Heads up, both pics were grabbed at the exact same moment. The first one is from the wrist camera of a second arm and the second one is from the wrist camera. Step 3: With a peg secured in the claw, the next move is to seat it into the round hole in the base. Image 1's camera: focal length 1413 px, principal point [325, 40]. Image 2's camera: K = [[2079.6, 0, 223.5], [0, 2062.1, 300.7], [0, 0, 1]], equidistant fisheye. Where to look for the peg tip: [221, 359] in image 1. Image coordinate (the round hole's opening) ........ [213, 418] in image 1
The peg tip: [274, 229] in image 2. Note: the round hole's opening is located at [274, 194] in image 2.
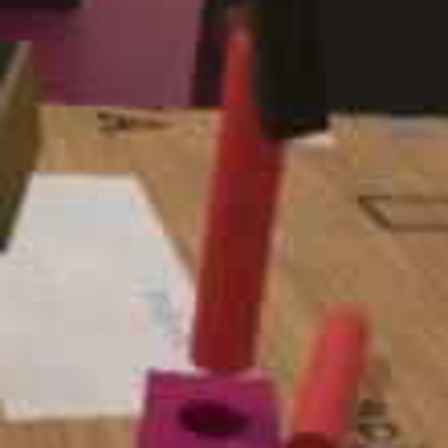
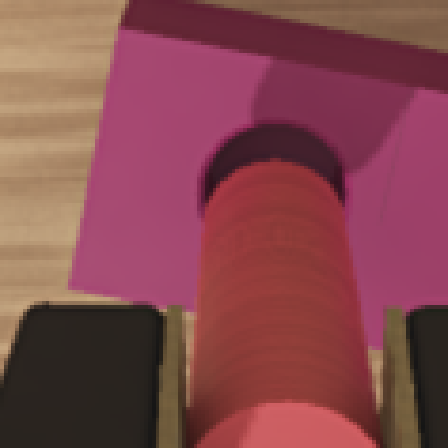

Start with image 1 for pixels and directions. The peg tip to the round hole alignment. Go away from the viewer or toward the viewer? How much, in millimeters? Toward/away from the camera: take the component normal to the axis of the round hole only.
0.1 mm toward
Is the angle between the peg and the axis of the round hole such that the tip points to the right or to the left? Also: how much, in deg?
0.0°
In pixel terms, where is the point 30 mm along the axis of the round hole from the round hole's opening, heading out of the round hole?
[234, 269]
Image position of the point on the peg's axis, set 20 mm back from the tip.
[235, 258]
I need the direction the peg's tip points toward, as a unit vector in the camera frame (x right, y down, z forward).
[-0.15, 0.96, 0.25]
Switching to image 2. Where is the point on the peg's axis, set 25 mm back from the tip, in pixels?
[278, 317]
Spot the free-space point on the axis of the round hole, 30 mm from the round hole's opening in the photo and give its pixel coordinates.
[279, 289]
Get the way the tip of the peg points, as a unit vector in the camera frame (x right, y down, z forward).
[0.01, -0.29, 0.96]
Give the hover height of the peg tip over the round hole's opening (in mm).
12.0
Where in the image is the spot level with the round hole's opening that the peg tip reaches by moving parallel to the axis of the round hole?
[272, 195]
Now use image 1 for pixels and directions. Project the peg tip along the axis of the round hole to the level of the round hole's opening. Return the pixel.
[212, 418]
